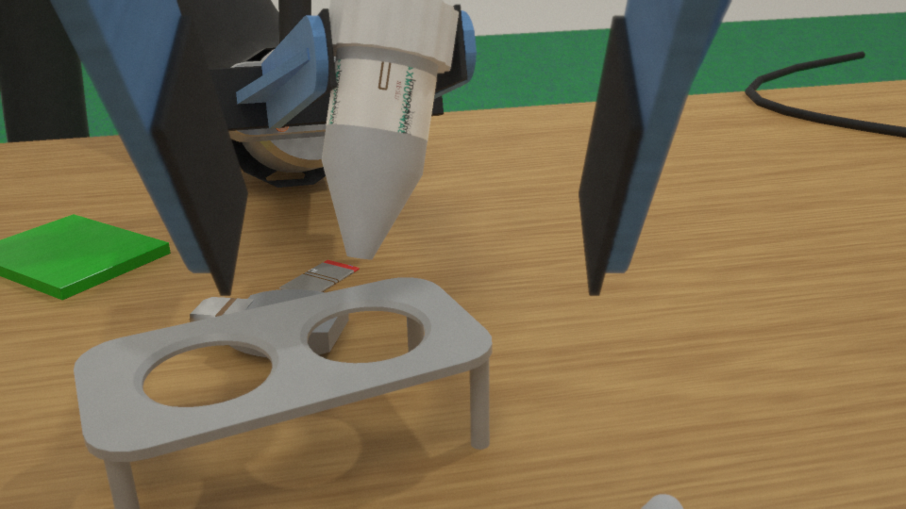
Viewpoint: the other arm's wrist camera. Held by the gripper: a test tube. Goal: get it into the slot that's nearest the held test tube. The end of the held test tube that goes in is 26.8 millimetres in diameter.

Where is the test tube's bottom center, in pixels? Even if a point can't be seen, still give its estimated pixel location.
(359, 257)
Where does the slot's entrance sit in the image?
(365, 329)
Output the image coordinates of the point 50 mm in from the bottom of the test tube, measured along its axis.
(386, 69)
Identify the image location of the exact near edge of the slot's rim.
(368, 359)
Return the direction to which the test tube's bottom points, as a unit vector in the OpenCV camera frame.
[-0.14, 0.99, 0.03]
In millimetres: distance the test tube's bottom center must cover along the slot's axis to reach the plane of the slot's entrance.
15.9 mm
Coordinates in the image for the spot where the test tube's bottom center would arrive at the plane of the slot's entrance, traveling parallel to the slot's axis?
(363, 311)
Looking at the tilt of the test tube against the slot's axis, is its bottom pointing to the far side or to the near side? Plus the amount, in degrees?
near side, 21°
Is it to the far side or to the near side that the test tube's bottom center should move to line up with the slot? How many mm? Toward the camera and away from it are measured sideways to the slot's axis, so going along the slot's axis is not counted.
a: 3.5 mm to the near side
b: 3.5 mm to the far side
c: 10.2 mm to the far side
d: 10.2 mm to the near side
d
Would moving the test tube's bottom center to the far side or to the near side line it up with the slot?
near side
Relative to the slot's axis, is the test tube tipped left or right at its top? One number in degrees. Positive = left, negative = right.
-12
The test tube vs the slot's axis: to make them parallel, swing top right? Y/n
no
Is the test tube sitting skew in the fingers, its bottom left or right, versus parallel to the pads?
left
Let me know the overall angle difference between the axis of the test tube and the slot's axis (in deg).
24°
